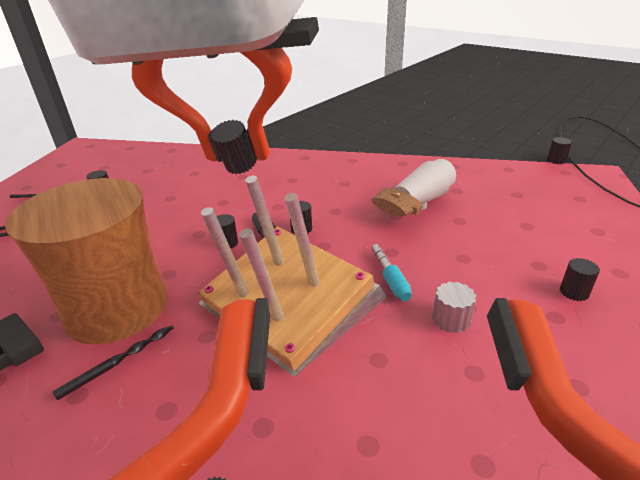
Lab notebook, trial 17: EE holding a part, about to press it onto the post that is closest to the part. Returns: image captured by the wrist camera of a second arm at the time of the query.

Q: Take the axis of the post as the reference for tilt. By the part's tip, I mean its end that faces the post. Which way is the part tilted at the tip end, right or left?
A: Right

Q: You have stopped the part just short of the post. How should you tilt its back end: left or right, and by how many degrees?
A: Right, 3°

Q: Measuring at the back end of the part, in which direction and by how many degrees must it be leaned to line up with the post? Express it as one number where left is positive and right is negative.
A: -3°

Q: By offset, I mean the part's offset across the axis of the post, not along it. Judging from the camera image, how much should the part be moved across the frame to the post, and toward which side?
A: 2.3 mm toward the right

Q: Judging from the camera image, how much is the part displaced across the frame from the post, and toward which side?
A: 2.3 mm toward the left

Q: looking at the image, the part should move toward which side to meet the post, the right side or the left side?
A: the right side

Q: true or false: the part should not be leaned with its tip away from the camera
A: true

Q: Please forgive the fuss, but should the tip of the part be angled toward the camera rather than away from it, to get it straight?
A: Yes

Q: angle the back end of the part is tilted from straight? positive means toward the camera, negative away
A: +9°
